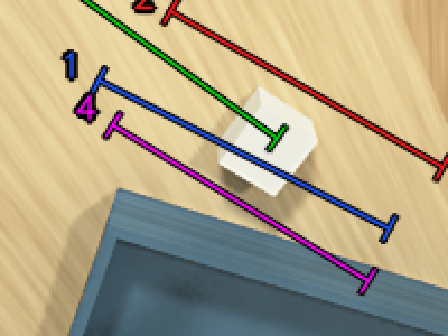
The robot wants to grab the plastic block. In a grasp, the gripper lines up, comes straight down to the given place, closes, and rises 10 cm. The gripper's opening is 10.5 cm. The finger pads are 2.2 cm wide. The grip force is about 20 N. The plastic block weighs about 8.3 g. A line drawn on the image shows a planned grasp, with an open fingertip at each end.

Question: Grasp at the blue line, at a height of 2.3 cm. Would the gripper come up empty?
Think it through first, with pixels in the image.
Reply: Open fingertips: (98, 80) and (389, 228)
Way in: clear.
Between the pads: nothing. They close 0.5 cm short of it.
Answer: Yes.
